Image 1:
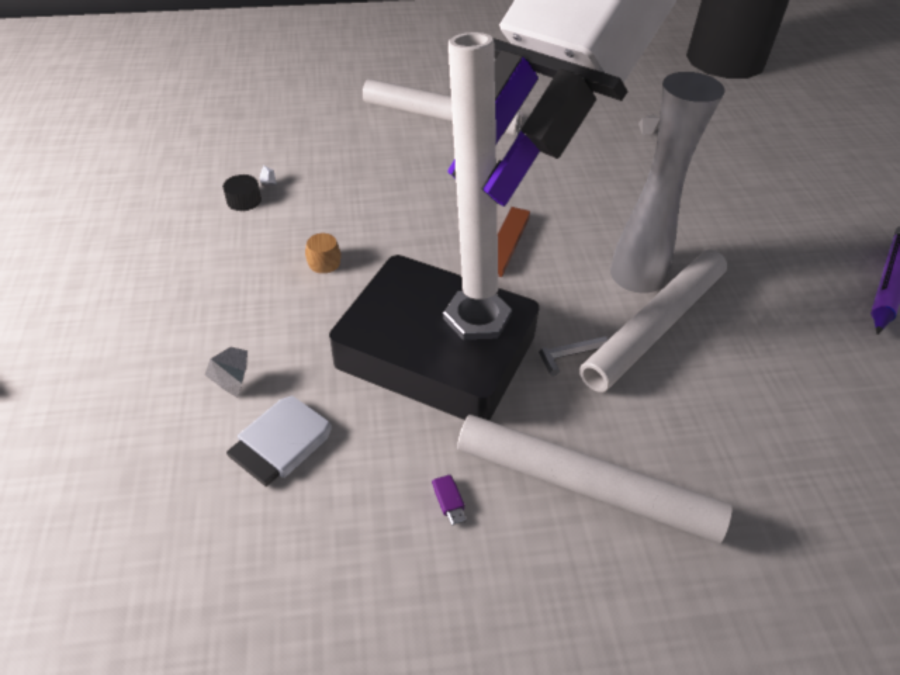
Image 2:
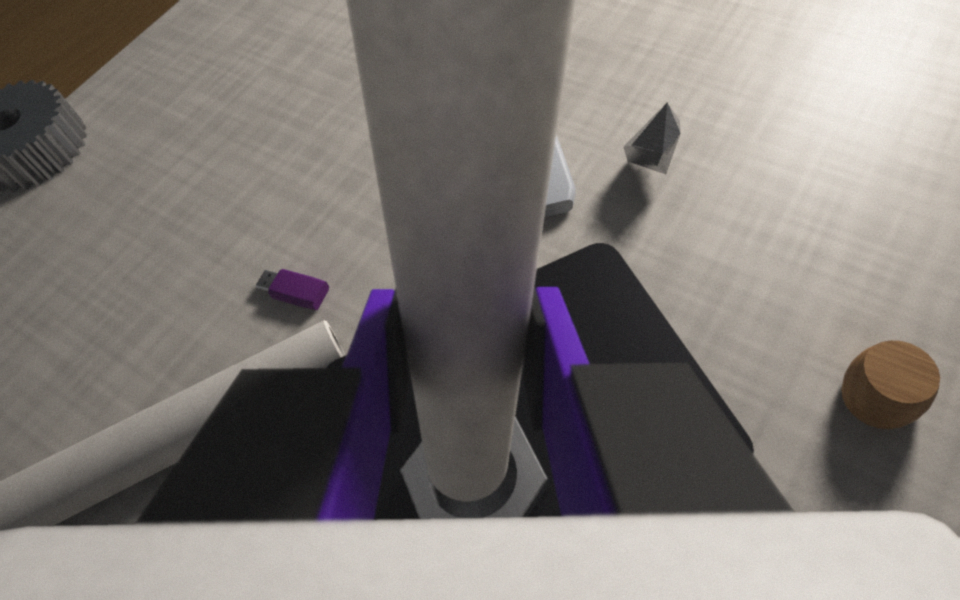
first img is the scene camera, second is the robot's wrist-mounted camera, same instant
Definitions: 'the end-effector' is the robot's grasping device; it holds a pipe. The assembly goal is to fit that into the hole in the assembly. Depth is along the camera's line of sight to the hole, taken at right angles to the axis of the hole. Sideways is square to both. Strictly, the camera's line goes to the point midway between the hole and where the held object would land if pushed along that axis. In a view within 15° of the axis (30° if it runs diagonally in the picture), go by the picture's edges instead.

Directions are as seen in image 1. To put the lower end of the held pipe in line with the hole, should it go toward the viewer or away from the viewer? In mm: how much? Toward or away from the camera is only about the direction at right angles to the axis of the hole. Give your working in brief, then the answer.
Image 1: tip at (480, 287), hole at (477, 310)
Image 2: tip at (467, 460), hole at (472, 473)
Let g be the gap along the axis, d the offset away from image 1's camera, and s the offset to the right in image 1
s ≈ 0.6 mm
In image 1 it looks 12.8 mm out along the axis: 0.7 g + 0.71 d = 12.8
In image 2 it looks 3.5 mm out along the axis: 0.33 g - 0.88 d - 0.35 s = 3.5
Solving: g = 16.3 mm, d = 1.9 mm
Answer: toward, 1.9 mm
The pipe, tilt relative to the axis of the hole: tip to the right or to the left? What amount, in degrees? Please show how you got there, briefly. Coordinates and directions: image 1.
Tip at (480, 287)
50 mm back along its center line: (477, 211)
If it were straight, that would be at (486, 217)
The difference has a component of 8.9 px to the left
At about 1.94 px/mm, that's 8.9 / 1.94 = 4.6 mm
Its rear end leans asin(4.6 / 50) = 5° that way, so its tip points to the right
Answer: right, 5°
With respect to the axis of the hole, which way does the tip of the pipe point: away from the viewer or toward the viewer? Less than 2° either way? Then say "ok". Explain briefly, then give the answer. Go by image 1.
Tip at (480, 287)
50 mm back along its center line: (477, 211)
If it were straight, that would be at (486, 217)
The difference has a component of 6.1 px away from the viewer
At about 1.21 px/mm, that's 6.1 / 1.21 = 5.0 mm
Its rear end leans asin(5.0 / 50) = 6° that way, so its tip points toward the viewer
Answer: toward
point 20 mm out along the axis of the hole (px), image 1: (479, 285)
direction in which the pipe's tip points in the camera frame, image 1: [0.07, 0.74, 0.67]
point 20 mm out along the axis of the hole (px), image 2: (461, 448)
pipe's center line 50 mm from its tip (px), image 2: (466, 374)
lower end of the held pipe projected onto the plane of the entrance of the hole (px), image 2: (475, 480)
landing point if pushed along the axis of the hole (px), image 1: (479, 308)
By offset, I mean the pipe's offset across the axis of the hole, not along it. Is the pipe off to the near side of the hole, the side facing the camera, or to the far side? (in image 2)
near
